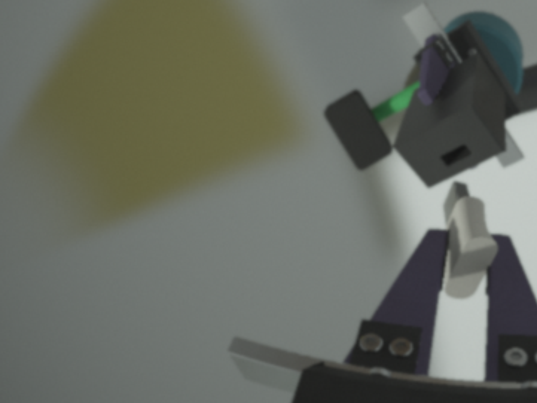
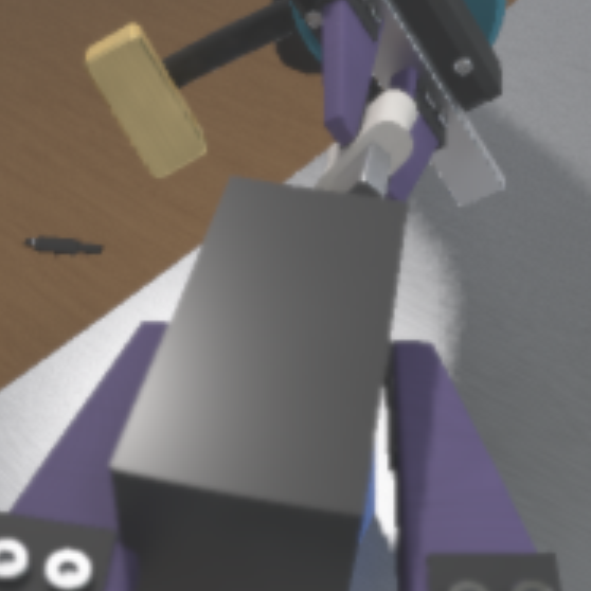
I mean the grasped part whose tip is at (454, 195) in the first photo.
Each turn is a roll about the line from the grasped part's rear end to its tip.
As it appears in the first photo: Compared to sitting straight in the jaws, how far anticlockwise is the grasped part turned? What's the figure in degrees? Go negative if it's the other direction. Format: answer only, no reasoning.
-17

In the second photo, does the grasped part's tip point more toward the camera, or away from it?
toward
